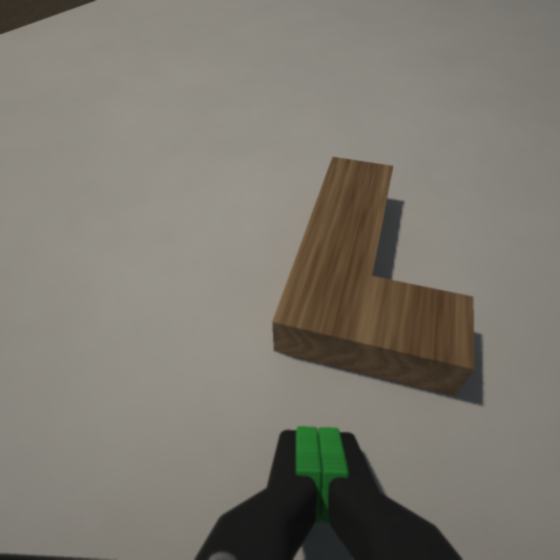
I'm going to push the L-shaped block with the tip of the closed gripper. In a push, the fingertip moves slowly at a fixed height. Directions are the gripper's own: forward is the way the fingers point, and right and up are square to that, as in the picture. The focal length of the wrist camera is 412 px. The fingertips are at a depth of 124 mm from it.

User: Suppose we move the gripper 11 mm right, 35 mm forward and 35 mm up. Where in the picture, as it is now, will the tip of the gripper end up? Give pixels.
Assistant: (345, 314)

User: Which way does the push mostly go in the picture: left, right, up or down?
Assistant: up

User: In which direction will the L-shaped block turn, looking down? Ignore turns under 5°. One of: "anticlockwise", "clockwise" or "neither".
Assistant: neither

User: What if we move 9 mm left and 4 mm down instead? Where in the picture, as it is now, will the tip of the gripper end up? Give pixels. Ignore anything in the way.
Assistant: (287, 458)

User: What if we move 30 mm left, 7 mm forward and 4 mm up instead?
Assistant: (222, 422)
